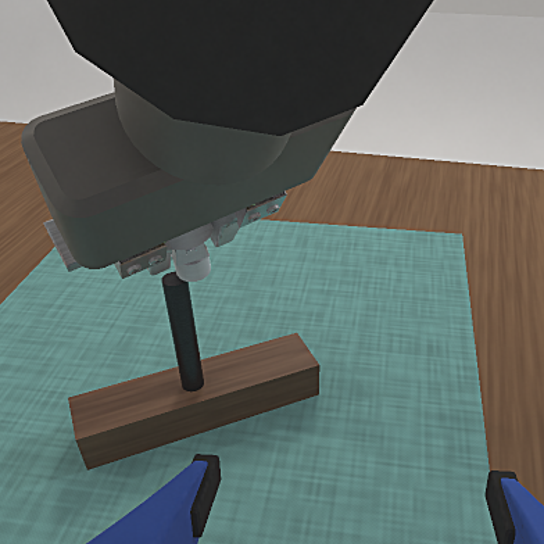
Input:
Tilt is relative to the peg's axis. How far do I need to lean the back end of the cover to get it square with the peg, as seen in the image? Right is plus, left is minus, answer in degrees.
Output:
4°
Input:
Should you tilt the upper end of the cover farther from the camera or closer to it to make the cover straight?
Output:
farther
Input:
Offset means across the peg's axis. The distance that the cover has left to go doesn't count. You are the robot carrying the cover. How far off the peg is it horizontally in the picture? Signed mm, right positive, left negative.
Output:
+8.7 mm
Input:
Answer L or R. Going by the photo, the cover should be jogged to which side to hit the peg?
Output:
L
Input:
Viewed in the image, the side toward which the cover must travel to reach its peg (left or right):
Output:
Left
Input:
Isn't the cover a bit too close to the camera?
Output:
No
